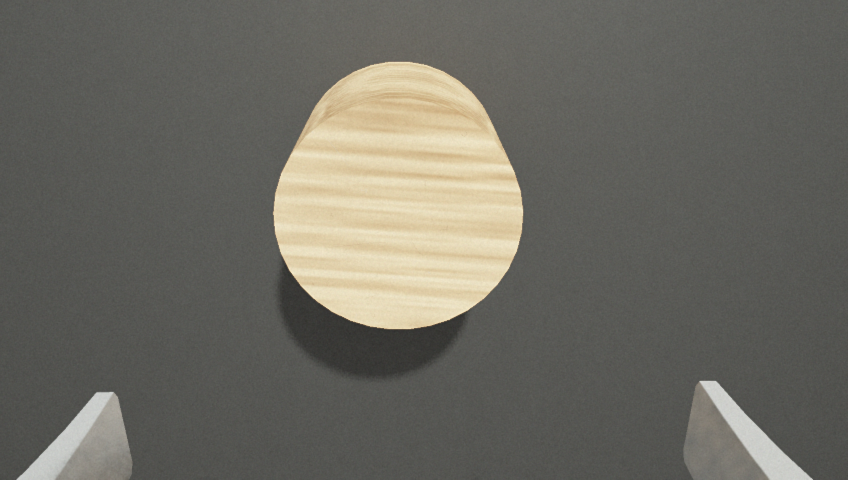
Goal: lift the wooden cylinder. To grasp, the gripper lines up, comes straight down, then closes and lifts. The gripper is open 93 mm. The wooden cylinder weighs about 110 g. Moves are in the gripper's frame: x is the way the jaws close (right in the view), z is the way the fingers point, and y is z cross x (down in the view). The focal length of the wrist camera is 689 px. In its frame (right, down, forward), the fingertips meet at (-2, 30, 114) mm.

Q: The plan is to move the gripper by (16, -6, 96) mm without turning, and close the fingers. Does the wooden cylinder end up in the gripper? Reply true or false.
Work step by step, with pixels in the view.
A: Open fingertips: (301, 191) and (623, 187)
Their height above the table: 35 mm
Way in: a finger hits the wooden cylinder at (287, 236).
Answer: false

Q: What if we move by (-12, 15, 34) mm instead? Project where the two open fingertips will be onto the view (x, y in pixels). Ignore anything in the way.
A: (141, 380) and (568, 373)

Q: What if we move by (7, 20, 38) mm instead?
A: (236, 391) and (645, 383)
